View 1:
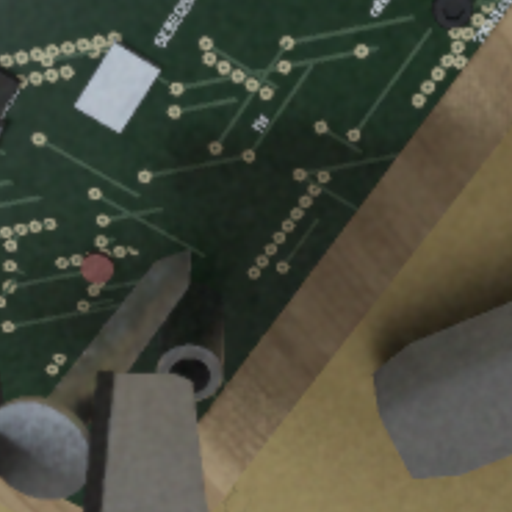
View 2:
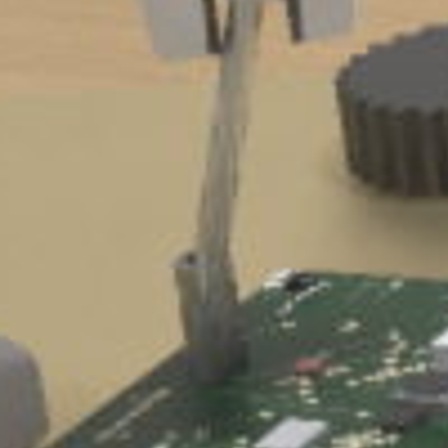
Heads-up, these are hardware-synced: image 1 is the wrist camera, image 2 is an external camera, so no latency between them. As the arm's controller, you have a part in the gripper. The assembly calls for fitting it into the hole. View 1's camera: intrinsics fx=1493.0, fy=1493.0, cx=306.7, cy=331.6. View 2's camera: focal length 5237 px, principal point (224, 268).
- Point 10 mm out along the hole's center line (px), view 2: (190, 183)
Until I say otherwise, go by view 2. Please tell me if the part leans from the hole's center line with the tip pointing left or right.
Left
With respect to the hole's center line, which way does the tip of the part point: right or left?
Left
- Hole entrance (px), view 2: (202, 257)
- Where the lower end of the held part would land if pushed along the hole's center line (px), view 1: (188, 251)
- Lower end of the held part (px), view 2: (204, 298)
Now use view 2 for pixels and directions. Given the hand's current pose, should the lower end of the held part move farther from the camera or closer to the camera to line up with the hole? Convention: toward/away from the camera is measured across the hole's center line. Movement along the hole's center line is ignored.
Farther
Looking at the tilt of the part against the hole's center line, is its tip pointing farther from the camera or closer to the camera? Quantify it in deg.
Farther, 3 degrees
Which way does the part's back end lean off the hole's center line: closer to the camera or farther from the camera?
Closer
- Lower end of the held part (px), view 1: (188, 252)
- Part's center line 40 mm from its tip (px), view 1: (47, 438)
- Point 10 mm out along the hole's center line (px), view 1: (186, 424)
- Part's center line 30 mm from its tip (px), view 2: (236, 74)
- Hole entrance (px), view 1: (189, 375)
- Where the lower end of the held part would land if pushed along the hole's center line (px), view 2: (204, 300)
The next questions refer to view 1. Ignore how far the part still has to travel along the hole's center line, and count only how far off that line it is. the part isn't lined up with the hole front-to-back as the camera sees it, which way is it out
forward, toward the camera
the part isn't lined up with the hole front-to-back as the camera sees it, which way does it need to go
back, away from the camera
